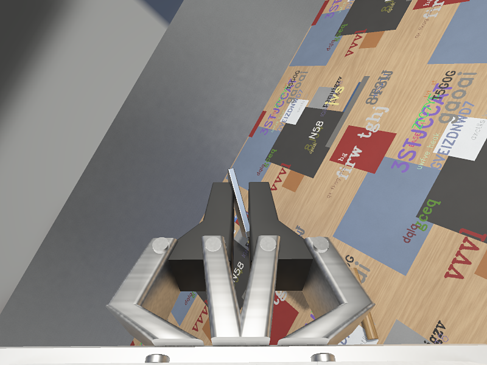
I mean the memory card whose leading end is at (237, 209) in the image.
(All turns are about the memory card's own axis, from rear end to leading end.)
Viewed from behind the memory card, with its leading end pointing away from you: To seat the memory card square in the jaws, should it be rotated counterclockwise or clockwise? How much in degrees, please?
clockwise, 15°

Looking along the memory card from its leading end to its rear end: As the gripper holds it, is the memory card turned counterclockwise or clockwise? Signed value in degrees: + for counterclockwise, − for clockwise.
-15

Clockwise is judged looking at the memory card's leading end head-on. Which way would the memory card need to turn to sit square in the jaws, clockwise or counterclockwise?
counterclockwise

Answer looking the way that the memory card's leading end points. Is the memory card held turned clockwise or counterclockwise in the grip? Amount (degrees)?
counterclockwise, 15°

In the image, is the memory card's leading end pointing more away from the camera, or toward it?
away
